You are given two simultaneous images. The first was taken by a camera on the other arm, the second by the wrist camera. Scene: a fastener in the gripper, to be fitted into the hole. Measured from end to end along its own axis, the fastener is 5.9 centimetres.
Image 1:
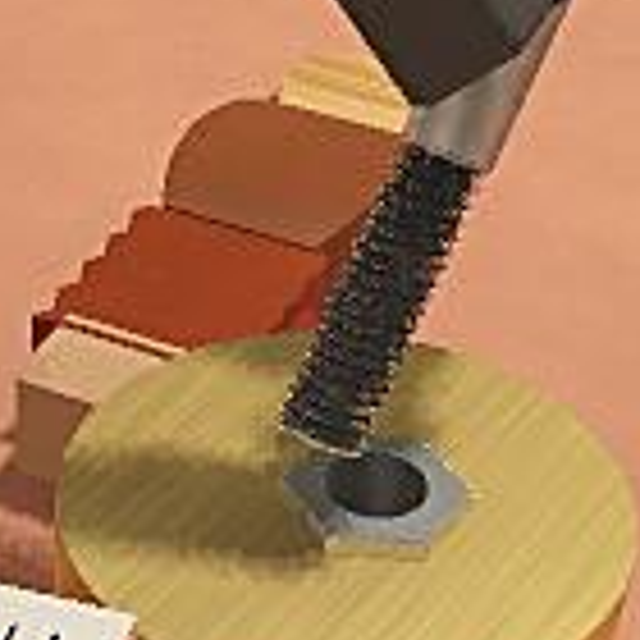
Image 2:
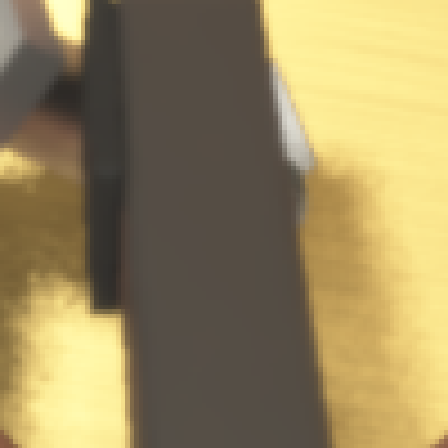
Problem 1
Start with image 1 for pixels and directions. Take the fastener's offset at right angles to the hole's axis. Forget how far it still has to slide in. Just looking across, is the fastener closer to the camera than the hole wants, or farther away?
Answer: closer
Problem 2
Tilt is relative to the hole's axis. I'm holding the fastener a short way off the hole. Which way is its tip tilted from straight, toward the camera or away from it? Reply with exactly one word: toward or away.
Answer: toward
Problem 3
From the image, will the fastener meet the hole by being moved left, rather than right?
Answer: No
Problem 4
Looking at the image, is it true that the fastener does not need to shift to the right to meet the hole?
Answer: No
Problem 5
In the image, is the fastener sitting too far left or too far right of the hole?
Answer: Left
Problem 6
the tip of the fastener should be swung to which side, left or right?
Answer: right
